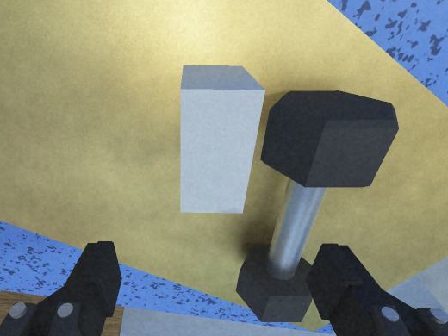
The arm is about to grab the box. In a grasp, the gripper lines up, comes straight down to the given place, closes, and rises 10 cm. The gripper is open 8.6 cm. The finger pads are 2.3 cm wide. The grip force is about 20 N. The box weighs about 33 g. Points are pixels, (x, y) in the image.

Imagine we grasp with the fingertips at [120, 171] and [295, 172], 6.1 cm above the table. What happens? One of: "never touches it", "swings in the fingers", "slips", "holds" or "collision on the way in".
never touches it
